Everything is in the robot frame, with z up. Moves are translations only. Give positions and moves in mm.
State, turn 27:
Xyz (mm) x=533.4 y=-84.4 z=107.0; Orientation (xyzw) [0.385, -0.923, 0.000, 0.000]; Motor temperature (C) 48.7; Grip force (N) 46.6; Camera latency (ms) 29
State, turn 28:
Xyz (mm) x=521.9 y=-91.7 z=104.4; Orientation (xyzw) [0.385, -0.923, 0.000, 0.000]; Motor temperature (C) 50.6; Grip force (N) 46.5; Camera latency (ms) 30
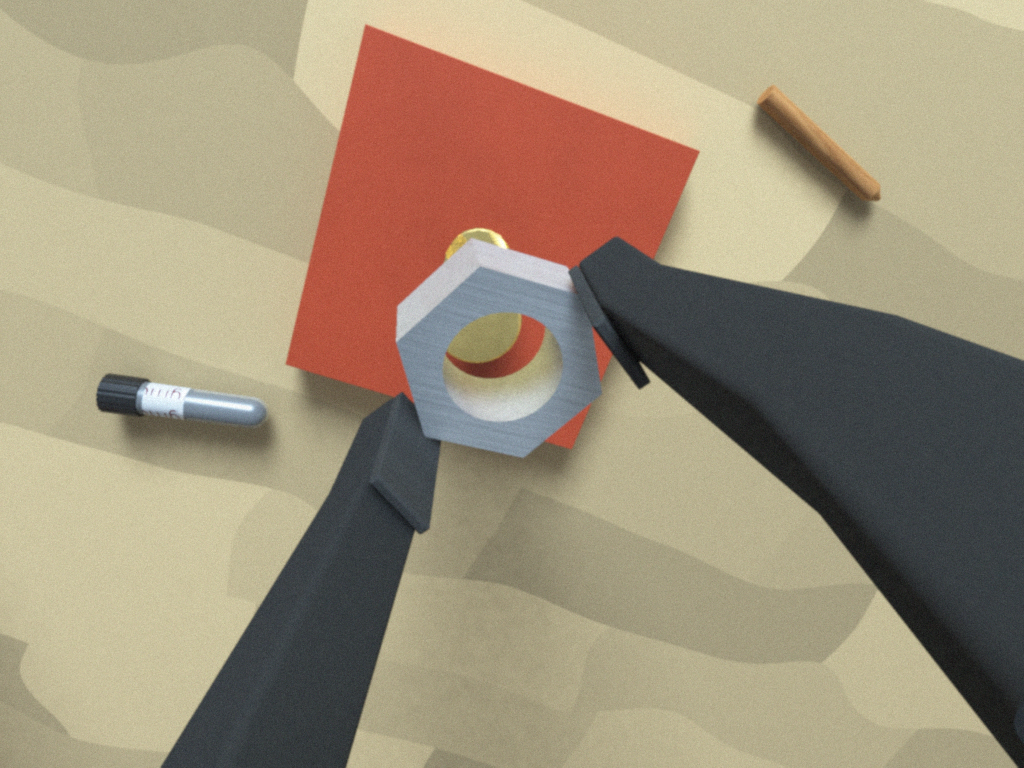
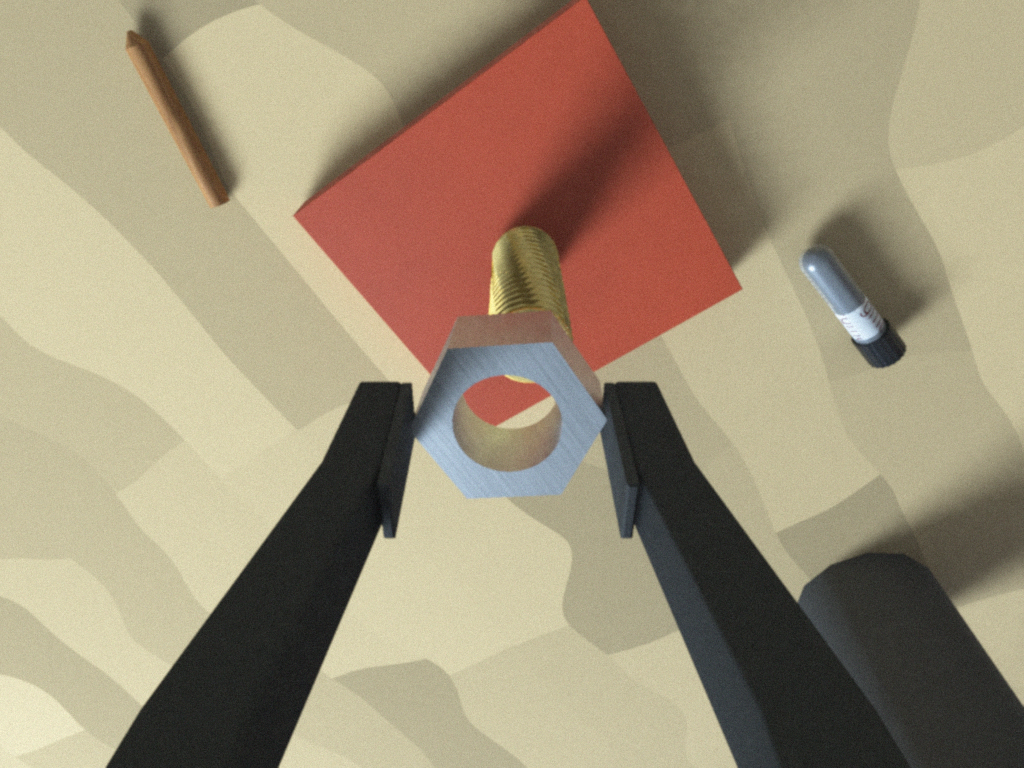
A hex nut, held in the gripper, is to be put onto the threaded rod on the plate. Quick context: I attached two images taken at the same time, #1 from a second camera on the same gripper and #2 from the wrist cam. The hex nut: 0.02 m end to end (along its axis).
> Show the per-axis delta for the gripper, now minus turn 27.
x=-11.5 y=-7.3 z=-2.6
